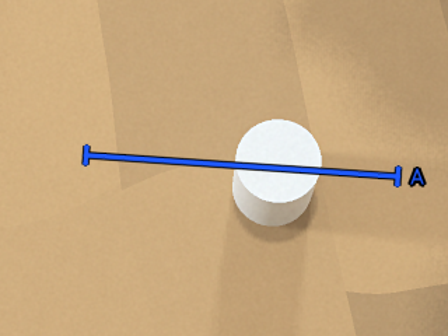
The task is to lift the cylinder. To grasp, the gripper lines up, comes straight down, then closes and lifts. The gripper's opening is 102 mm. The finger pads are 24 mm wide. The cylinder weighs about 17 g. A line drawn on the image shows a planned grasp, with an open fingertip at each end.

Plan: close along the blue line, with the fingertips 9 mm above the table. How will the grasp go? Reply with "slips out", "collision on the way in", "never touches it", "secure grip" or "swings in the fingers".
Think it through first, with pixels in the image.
Open fingertips: [86, 155] and [397, 176]
Way in: clear.
The fingers overlap it by 26 mm from their tips.
Width at the pads: 26 mm
Once gripped, the pads press on it head-on.
Weight: about 17 g
Center of mass: [275, 174], 4 mm horizontally from the middle of where it's gripped
The pads can hold that.
Answer: secure grip
